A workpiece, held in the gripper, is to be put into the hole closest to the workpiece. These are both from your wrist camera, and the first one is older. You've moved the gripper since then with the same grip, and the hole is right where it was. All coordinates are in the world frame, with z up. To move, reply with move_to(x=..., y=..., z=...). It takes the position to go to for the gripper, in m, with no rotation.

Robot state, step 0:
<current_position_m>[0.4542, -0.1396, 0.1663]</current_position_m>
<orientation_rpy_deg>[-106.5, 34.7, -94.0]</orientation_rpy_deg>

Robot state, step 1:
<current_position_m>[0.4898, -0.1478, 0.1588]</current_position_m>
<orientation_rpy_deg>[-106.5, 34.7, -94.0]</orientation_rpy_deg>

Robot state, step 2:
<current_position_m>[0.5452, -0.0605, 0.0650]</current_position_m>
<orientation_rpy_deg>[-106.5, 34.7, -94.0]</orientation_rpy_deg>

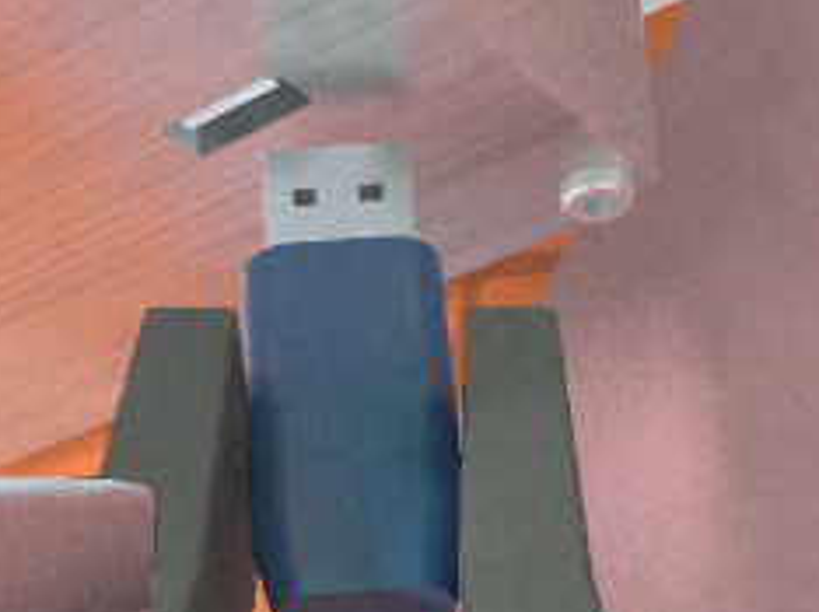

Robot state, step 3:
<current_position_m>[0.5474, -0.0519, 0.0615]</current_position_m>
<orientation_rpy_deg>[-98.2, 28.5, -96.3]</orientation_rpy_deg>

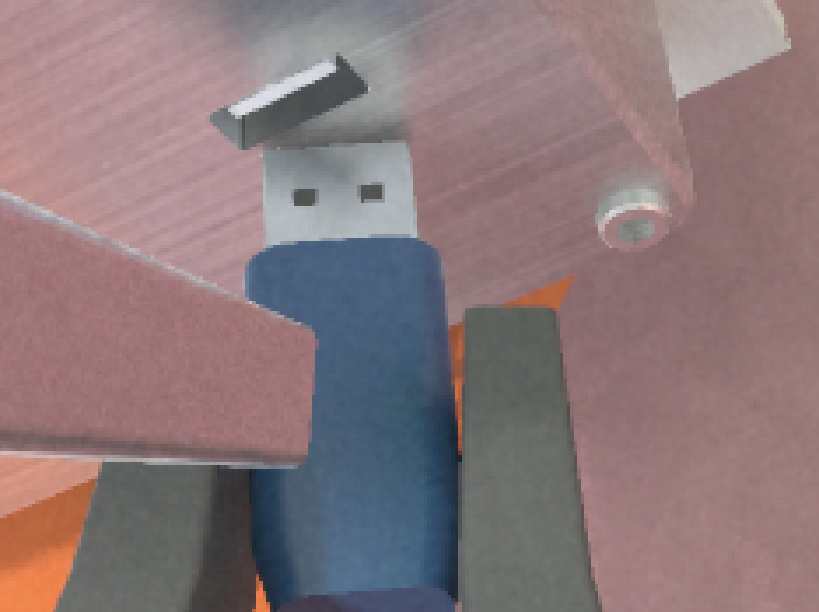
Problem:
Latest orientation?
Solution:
[-98.2, 28.5, -96.3]
